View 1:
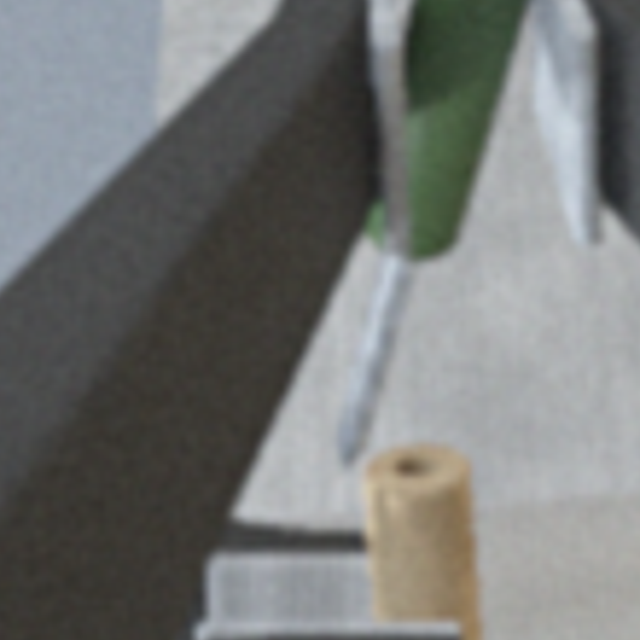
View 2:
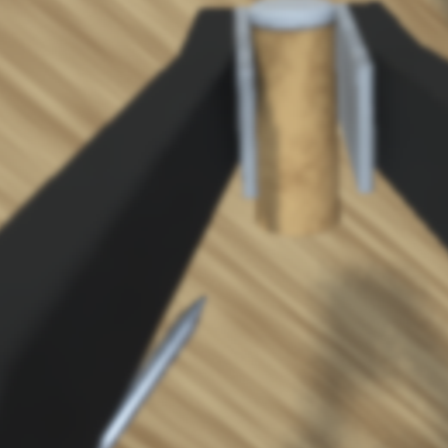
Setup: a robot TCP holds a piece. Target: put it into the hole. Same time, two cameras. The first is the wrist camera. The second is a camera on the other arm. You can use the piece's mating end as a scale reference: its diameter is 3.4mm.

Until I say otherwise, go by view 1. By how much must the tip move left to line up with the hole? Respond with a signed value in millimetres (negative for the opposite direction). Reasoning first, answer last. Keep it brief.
Tip at [344, 468], hole at [416, 466]
Gap along the axis ≈ 6.8 mm
Pushed straight in, it lands at [348, 531]
Its miss has a component of 72.4 px left
Scale that way ≈ 9.49 px/mm
Offset = 72.4 / 9.49 = 7.6 mm
Final answer: -7.6

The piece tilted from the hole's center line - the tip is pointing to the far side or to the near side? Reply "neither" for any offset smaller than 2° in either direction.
Far side

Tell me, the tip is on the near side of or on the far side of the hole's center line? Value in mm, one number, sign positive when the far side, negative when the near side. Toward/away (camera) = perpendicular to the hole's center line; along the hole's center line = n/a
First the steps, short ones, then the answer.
View 1: tip at [344, 468], hole at [416, 466]
View 2: tip at [205, 295], hole at [298, 221]
Let g be the gap along the axis, d the offset away from view 1's camera, and s the offset to the right in view 1
s ≈ -7.6 mm
In view 1 it looks 0.4 mm out along the axis: 0.9 g + 0.44 d + 0.01 s = 0.4
In view 2 it looks -12.6 mm across the axis (right is positive): 1.0 d - 0.02 s = -12.6
Solving: g = 6.8 mm, d = -12.8 mm
Final answer: -12.8

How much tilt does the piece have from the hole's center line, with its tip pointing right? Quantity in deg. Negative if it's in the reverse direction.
-11
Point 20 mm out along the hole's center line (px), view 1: [404, 290]
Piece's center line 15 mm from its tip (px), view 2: [151, 372]
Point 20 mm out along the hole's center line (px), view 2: [302, 356]
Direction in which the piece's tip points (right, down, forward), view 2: [0.51, -0.80, -0.32]
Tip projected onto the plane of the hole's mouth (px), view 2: [203, 247]

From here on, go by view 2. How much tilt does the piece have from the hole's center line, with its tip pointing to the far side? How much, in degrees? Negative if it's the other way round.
-14

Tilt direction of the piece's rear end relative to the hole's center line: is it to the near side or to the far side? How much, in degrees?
14° to the far side
